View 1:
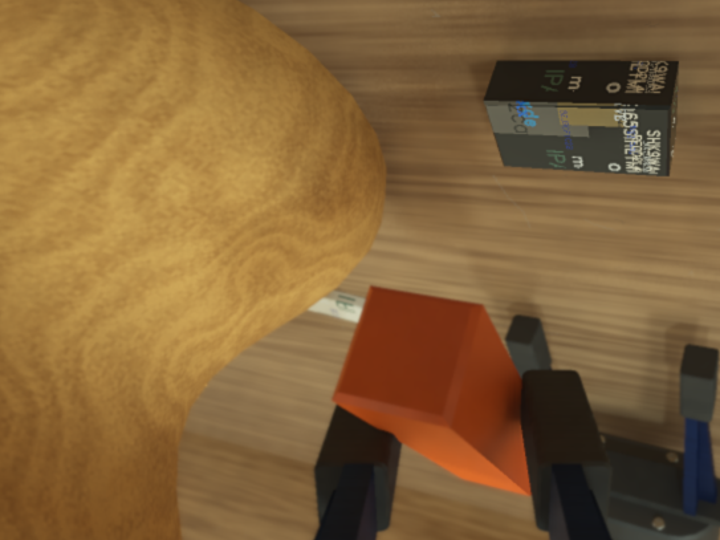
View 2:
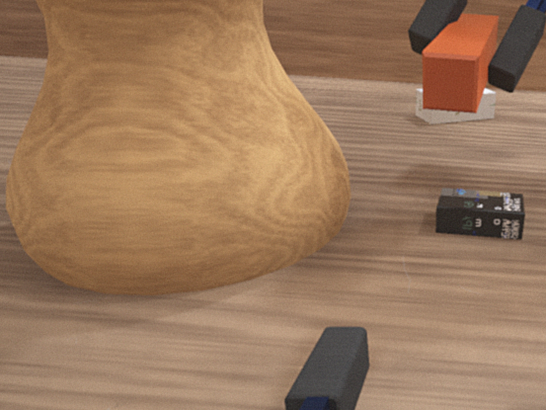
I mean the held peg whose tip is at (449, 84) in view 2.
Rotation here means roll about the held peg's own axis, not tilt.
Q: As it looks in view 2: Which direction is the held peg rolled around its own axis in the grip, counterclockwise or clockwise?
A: counterclockwise
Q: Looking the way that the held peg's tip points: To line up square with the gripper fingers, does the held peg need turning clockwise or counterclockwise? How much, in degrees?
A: counterclockwise, 15 deg
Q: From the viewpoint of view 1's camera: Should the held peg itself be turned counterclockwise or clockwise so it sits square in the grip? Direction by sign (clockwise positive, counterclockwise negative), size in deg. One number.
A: -15
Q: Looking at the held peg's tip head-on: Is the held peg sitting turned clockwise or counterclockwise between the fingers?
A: counterclockwise
